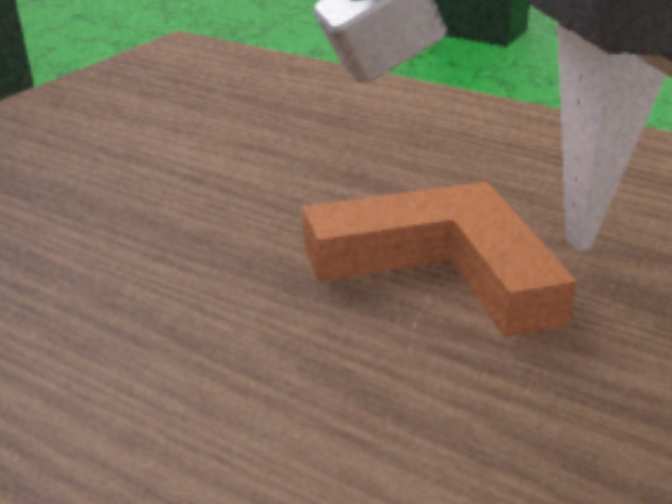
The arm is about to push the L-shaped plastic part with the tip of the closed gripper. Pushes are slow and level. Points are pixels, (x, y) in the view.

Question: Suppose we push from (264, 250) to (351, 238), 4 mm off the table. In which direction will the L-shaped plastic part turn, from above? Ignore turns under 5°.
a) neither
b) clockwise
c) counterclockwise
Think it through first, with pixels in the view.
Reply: In the view, it goes mostly right.
The center of mass is at (444, 244). Projected to the push's height, it's at (443, 256).
The push's line passes above the center of mass.
Pushing right, above the center of mass, turns it clockwise.
Answer: b
